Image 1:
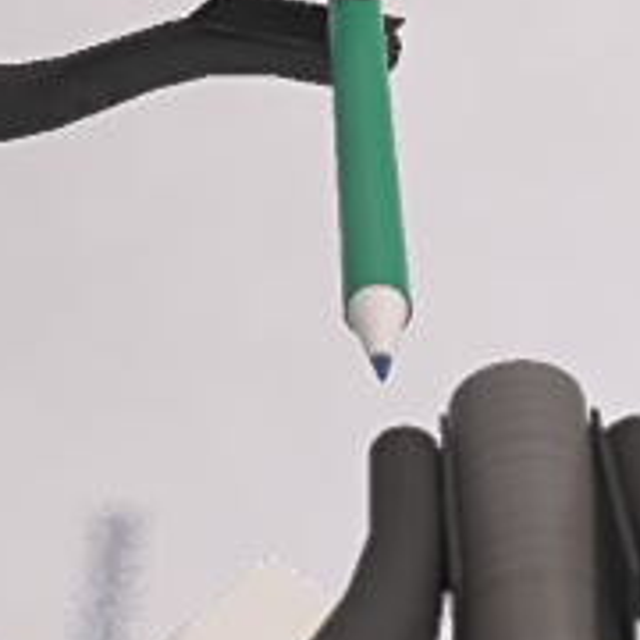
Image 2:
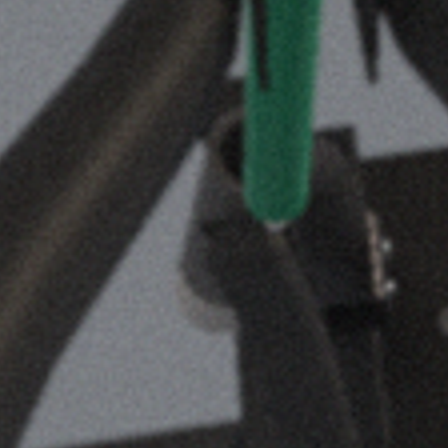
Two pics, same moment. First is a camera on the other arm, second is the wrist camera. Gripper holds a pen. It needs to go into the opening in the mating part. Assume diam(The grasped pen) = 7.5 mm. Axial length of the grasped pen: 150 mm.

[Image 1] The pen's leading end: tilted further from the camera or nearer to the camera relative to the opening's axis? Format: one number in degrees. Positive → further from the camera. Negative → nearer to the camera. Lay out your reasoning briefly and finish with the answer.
Leading end at (382, 378)
50 mm back along its center line: (364, 133)
If it were straight, that would be at (373, 88)
The difference has a component of 41.8 px further from the camera
At about 6.97 px/mm, that's 41.8 / 6.97 = 6.0 mm
Its tail end leans asin(6.0 / 50) = 7° that way, so its leading end points nearer to the camera
Answer: -7
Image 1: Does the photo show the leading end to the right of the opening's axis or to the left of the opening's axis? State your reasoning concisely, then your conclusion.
Leading end at (382, 378), opening at (516, 407)
Gap along the axis ≈ 4.7 mm
Pushed straight in, it lands at (383, 411)
Its miss has a component of 132.4 px to the left
Scale that way ≈ 10.04 px/mm
Offset = 132.4 / 10.04 = 13.2 mm
Answer: Left
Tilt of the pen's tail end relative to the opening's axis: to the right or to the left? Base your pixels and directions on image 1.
Left
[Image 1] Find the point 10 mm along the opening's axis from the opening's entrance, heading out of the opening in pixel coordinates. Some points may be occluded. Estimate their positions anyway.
(509, 339)
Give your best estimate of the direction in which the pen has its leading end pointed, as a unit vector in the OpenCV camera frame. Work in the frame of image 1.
[0.06, 0.69, -0.72]
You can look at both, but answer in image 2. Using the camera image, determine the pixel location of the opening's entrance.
(258, 151)
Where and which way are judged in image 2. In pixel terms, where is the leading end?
(274, 230)
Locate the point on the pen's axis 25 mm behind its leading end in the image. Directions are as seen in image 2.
(277, 151)
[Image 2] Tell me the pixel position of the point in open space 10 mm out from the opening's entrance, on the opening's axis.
(268, 117)
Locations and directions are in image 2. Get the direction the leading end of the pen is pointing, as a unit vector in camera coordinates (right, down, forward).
[0.05, 0.46, 0.89]
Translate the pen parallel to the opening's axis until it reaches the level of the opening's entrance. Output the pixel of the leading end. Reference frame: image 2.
(269, 244)
